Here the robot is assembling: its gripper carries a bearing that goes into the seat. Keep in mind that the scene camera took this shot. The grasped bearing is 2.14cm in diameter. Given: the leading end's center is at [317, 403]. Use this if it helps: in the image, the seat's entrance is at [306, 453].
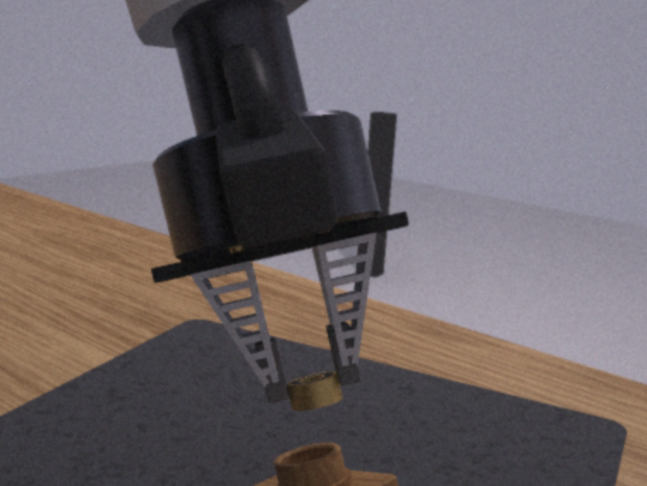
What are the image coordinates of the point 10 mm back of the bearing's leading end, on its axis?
[312, 379]
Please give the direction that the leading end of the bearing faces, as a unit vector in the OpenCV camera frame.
[0.22, 0.97, 0.09]
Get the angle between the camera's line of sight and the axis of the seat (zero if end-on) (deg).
76
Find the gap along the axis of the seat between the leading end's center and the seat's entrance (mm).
20
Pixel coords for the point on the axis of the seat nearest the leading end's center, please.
[296, 408]
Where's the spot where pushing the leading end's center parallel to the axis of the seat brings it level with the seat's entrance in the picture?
[328, 448]
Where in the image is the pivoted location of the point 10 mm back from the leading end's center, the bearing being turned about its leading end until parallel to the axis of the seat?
[312, 379]
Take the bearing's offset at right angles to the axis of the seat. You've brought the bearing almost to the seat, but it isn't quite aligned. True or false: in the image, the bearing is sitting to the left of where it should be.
False
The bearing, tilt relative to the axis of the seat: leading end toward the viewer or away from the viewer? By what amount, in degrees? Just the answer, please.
0 degrees
